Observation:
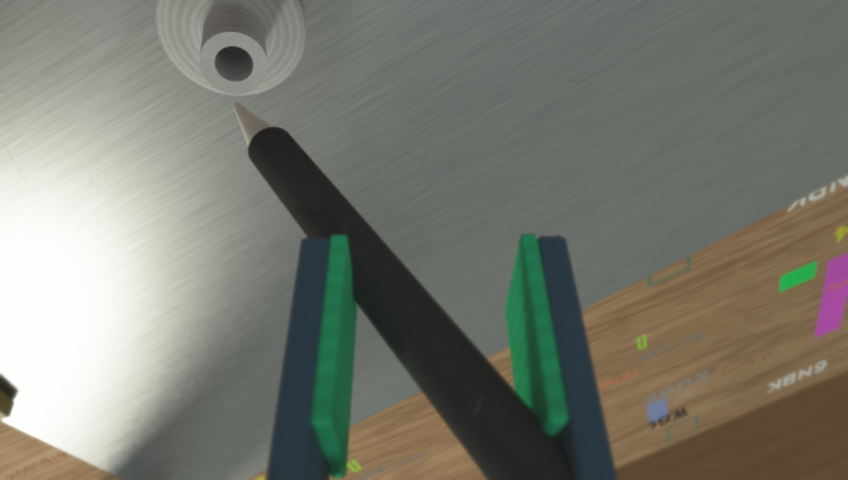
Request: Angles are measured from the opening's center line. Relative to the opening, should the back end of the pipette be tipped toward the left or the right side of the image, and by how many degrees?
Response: Toward the left side, 19 degrees
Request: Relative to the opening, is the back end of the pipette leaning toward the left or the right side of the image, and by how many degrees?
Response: Toward the right side, 19 degrees
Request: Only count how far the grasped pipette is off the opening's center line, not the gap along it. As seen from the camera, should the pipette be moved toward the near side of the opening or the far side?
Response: near
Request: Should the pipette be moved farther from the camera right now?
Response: No
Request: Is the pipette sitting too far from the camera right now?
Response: Yes
